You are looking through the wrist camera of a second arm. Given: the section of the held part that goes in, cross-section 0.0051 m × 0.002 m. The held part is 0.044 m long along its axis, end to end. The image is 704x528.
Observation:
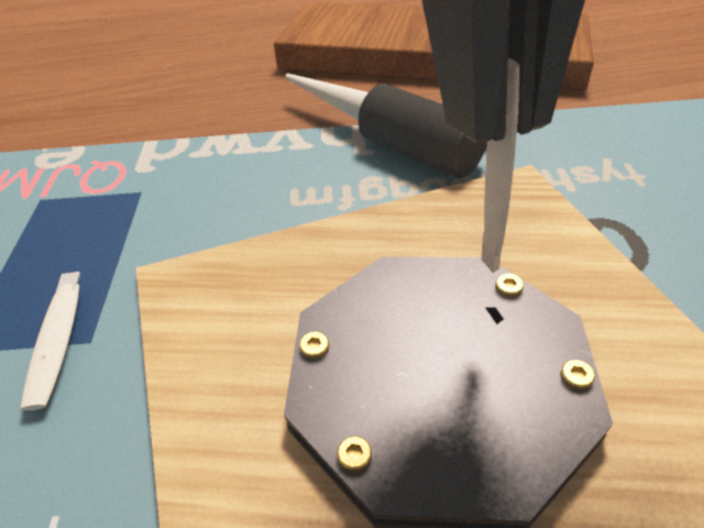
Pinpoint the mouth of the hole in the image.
x=495, y=314

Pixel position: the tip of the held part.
x=491, y=265

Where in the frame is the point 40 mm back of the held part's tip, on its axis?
x=506, y=84

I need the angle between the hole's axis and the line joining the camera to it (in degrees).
41 degrees

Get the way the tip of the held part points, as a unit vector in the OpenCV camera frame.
[0.08, 0.79, 0.60]

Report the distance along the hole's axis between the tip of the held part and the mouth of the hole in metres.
0.021 m

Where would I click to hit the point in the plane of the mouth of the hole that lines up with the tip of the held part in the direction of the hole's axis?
x=480, y=326

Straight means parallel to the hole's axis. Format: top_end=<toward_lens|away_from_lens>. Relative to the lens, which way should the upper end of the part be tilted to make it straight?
top_end=toward_lens

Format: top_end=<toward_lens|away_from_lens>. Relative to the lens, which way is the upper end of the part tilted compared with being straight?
top_end=away_from_lens

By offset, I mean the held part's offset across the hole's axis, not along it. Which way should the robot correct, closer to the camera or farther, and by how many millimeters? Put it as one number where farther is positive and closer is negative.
+5 mm

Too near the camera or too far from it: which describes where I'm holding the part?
Too near the camera.
